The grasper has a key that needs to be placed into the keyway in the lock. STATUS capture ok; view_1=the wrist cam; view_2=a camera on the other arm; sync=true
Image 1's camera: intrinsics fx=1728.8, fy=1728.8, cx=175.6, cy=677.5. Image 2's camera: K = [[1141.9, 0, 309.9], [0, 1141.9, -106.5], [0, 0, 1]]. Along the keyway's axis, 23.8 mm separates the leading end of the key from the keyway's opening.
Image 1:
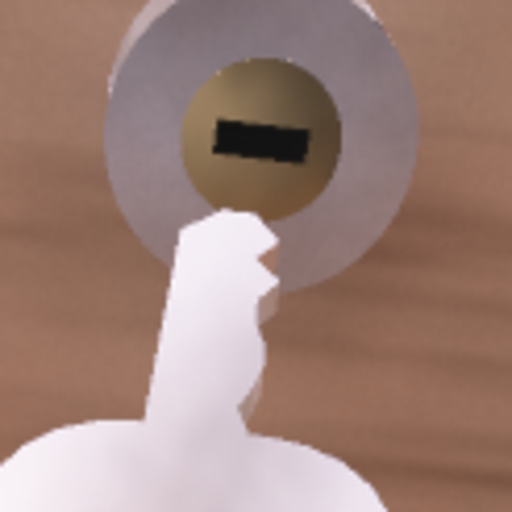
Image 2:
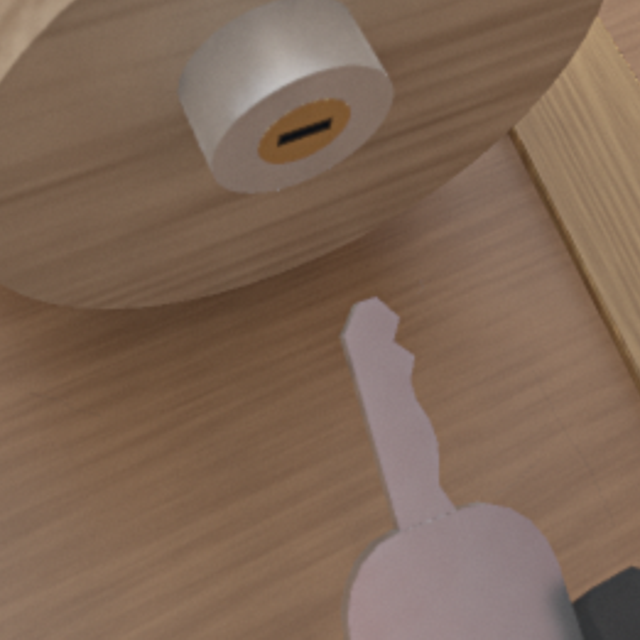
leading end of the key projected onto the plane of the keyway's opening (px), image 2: x=284, y=143
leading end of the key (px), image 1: x=237, y=227
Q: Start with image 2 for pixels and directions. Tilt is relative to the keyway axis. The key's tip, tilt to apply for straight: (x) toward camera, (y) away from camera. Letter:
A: y
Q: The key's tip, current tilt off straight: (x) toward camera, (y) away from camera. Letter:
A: x
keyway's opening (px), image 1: x=261, y=141
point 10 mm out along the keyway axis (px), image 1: x=267, y=170
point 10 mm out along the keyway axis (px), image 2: x=337, y=193
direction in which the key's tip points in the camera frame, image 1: [0.12, -0.76, 0.64]
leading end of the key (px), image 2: x=364, y=300
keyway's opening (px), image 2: x=304, y=131
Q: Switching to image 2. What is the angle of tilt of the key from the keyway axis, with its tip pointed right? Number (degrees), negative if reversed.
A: +11
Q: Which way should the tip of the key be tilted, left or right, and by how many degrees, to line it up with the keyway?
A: Left, 11 degrees
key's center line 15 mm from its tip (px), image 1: x=216, y=358
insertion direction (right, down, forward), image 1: [-0.01, -0.50, 0.87]
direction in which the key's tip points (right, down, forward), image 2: [-0.28, -0.89, 0.35]
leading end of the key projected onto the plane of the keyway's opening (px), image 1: x=226, y=152
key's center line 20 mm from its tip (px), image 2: x=416, y=477
